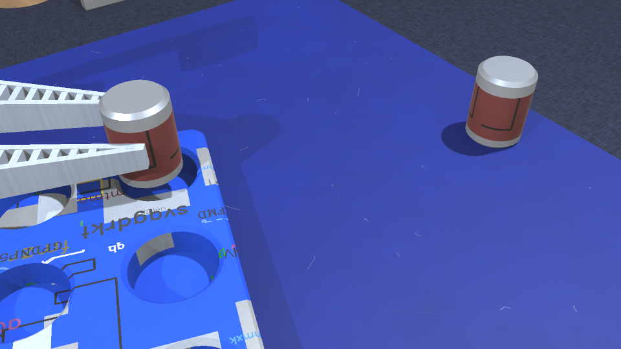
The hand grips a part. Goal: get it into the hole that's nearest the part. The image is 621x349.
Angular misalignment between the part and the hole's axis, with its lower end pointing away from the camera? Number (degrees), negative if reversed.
0

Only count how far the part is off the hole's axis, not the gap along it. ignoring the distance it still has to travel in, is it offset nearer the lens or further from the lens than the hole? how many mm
further from the lens, 1.8 mm

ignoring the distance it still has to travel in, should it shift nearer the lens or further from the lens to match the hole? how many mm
nearer the lens, 1.8 mm
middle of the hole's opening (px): (157, 171)
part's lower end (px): (151, 169)
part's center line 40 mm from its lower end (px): (133, 97)
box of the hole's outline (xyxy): [118, 147, 196, 197]
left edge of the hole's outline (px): (118, 180)
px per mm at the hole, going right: 2.2
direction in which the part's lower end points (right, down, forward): [0.00, 0.75, 0.66]
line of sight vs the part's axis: 51°
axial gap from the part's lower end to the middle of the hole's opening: 0.2 mm
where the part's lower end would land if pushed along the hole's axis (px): (151, 170)
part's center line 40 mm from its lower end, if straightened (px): (133, 97)
